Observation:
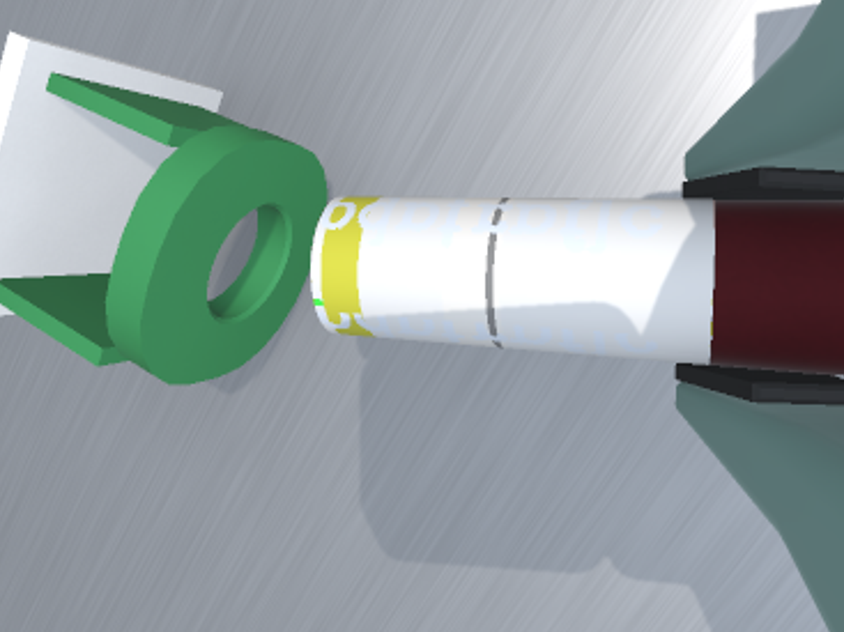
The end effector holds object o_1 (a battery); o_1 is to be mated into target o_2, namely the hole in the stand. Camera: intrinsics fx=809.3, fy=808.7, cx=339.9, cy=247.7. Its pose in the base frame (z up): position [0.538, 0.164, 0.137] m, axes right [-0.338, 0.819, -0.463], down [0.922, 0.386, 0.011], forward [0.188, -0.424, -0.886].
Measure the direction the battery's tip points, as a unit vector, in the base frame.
[0.35, -0.93, 0.07]

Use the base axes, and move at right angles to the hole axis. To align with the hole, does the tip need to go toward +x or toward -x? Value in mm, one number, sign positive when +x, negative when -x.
+9.9

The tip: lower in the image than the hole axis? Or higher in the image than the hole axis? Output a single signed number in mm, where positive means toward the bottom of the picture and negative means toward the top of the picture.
-5.6

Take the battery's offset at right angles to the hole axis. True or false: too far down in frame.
False

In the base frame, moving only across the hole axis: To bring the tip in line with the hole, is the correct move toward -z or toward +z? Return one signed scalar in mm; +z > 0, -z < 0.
-15.5

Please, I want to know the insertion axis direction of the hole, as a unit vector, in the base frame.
[0.00, -1.00, 0.00]

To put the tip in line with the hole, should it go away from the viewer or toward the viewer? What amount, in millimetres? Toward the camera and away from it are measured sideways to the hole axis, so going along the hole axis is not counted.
17.5 mm away

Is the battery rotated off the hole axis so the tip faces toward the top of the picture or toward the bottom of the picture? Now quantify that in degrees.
21° down

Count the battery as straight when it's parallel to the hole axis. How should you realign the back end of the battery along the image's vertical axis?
Tilt it down

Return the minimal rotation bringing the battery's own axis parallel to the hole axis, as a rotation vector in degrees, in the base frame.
[4, 0, -21]
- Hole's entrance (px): [251, 264]
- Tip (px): [338, 264]
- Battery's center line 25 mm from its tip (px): [527, 273]
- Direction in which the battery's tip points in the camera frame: [-0.92, -0.03, 0.40]
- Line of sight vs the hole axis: 60°
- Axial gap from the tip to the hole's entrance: 22.0 mm
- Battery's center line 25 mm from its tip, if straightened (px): [508, 347]
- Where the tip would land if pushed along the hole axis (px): [213, 204]
